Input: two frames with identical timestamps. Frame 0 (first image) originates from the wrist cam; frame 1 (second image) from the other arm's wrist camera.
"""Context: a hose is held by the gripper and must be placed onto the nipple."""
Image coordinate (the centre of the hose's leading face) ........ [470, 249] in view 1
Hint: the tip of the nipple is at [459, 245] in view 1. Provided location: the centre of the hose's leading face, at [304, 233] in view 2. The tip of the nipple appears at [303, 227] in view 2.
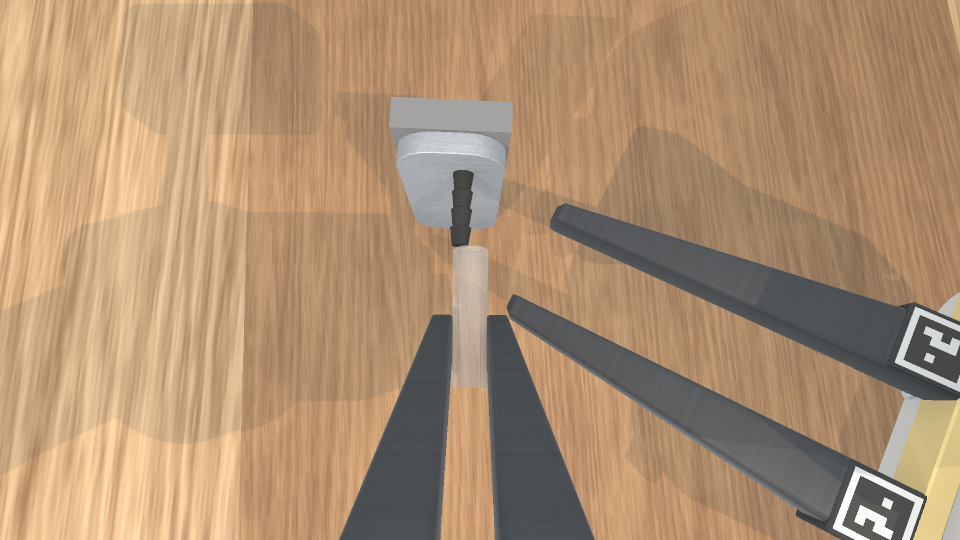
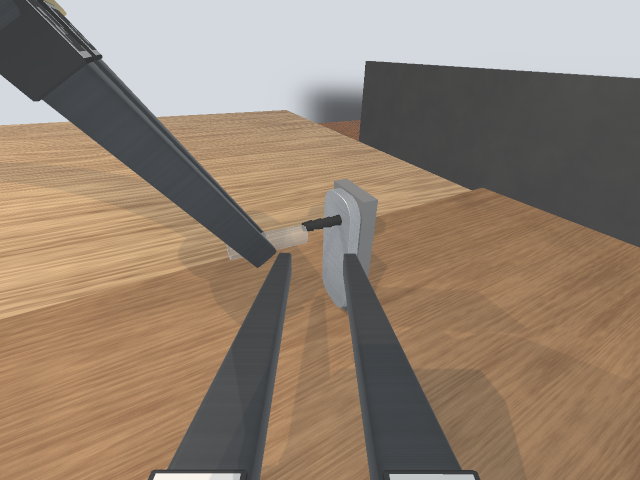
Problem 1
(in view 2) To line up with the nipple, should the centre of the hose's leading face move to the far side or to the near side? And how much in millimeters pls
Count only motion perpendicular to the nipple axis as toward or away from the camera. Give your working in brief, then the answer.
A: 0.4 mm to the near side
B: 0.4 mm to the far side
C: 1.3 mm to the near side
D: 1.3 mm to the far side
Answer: View 2: leading end at [304, 233], nipple at [303, 227]
View 1: leading end at [470, 249], nipple at [459, 245]
Let g be the gap along the axis, d the offset away from view 2's camera, and s the offset downward in view 2
s ≈ 3.3 mm
In view 2 it looks -0.1 mm out along the axis: 0.94 g + 0.33 d = -0.1
In view 1 it looks 2.9 mm across the axis (right is positive): -0.83 d + 0.56 s = 2.9
Solving: g = 0.3 mm, d = -1.3 mm
Answer: D
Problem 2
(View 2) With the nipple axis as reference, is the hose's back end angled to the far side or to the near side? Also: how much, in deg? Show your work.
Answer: If it were straight, the hose would be seen about 71° from end-on
It's seen about 68° from end-on
Its back end leans 71 - 68 = 3° to the near side, so its leading end points to the far side
Answer: 3° to the near side
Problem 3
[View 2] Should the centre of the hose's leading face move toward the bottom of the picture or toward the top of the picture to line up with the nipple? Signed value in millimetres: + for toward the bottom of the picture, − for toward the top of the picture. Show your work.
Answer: Leading end at [304, 233], nipple at [303, 227]
Gap along the axis ≈ 0.3 mm
Pushed straight on, it lands at [305, 233]
Its miss has a component of 6.8 px toward the bottom of the picture
Scale that way ≈ 2.05 px/mm
Offset = 6.8 / 2.05 = 3.3 mm
Answer: -3.3
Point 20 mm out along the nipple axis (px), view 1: [456, 321]
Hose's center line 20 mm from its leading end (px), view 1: [469, 323]
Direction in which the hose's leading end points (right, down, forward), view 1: [0.01, -0.98, 0.20]
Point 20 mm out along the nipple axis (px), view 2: [263, 235]
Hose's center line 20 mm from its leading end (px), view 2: [264, 242]
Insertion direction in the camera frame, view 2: [0.91, -0.19, 0.38]
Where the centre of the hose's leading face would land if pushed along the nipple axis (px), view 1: [470, 247]
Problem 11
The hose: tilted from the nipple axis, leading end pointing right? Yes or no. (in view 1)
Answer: No
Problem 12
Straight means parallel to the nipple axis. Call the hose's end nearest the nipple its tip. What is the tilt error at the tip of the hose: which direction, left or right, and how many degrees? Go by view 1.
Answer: Left, 2°
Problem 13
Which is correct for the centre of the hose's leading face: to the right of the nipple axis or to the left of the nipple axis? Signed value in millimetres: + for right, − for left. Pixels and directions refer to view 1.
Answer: +2.9
